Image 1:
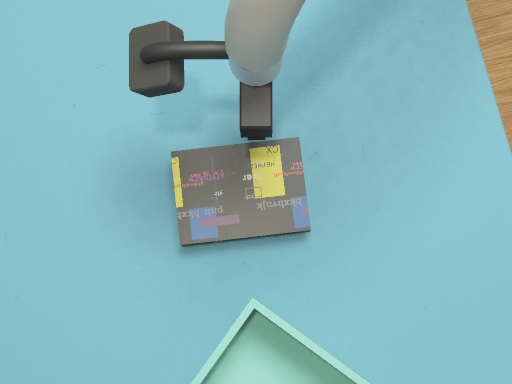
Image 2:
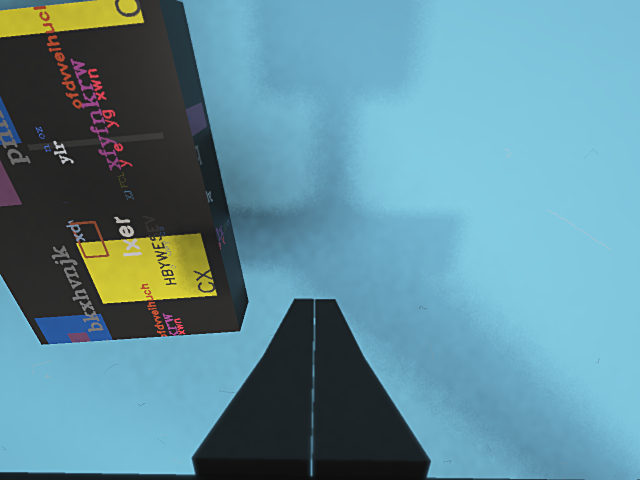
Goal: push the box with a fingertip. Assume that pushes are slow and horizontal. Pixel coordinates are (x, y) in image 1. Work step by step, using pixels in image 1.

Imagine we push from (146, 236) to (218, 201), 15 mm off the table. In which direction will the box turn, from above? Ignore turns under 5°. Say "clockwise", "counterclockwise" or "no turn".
Center of mass: (240, 191)
Looking along the push, its line passes 1 mm left of the center of mass.
That leaves almost no lever to turn it.
Answer: no turn
